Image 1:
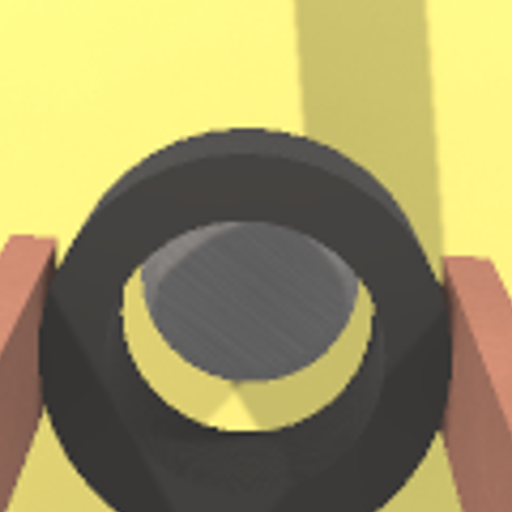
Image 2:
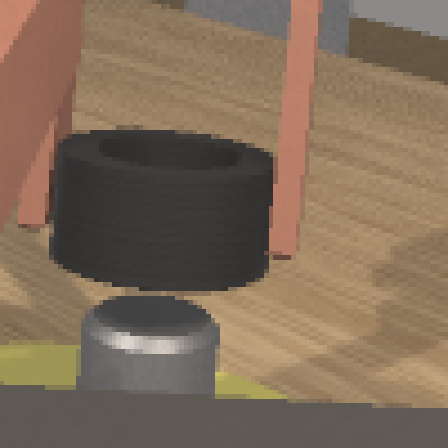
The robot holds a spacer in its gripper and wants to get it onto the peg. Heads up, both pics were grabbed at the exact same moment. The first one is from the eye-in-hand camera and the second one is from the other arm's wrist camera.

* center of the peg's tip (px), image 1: (250, 277)
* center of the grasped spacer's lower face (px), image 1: (247, 311)
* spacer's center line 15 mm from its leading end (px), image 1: (245, 346)
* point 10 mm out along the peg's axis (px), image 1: (249, 291)
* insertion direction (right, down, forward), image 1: [0.03, -0.09, 1.00]
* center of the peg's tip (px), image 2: (151, 314)
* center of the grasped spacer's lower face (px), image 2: (158, 259)
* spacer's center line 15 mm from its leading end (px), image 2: (166, 178)
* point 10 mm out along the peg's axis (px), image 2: (156, 261)
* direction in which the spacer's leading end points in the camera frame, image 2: [-0.10, 1.00, 0.02]
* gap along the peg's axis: 10 mm
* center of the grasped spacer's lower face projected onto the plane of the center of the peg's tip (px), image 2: (154, 310)
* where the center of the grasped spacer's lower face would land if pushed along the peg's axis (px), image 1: (248, 296)
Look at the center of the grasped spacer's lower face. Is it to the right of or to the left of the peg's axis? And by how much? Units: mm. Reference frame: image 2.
0 mm
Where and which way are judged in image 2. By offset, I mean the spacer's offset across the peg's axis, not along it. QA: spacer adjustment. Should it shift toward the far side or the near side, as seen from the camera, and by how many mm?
Near side, 2 mm
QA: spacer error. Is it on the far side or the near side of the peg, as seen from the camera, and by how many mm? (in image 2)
Far side, 2 mm
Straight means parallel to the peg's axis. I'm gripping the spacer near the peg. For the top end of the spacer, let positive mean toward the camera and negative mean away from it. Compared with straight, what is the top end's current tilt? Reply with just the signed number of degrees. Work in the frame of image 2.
-3
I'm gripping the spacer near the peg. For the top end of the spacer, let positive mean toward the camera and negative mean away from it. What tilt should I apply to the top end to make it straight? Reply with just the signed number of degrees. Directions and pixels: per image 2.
3
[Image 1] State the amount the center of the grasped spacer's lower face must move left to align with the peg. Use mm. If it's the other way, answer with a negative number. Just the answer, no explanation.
0
